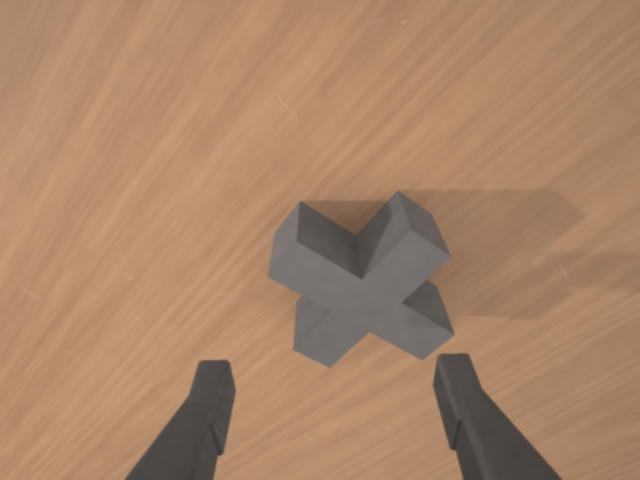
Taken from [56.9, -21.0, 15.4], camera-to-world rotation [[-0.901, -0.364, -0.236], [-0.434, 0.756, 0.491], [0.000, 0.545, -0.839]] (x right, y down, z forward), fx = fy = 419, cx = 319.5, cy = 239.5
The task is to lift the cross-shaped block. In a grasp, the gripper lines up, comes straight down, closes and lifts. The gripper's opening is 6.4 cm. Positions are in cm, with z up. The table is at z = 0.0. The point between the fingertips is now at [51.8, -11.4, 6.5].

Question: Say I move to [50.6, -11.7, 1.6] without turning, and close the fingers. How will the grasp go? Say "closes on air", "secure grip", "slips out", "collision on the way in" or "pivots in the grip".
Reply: secure grip
